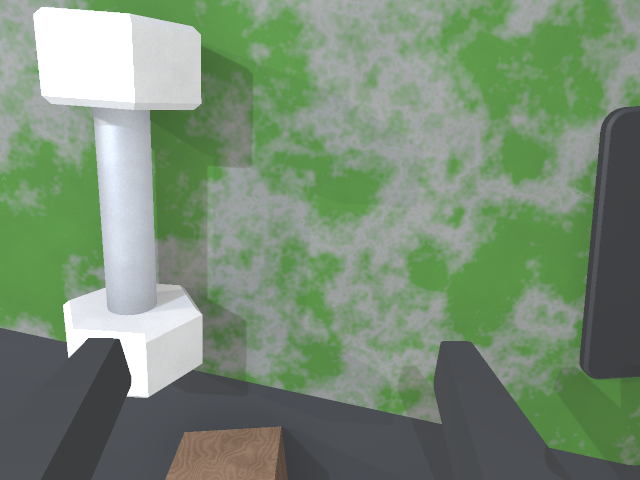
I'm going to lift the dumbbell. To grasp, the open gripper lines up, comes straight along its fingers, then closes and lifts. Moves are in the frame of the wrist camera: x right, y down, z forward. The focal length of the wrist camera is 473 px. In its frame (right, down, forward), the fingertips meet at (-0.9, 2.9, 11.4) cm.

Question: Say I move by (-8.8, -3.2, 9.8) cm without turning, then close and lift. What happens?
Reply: The fingers miss it, and close on air.

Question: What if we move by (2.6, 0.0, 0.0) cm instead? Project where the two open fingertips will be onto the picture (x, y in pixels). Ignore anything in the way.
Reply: (232, 358) and (544, 361)

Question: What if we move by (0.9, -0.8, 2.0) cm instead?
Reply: (187, 311) and (452, 314)
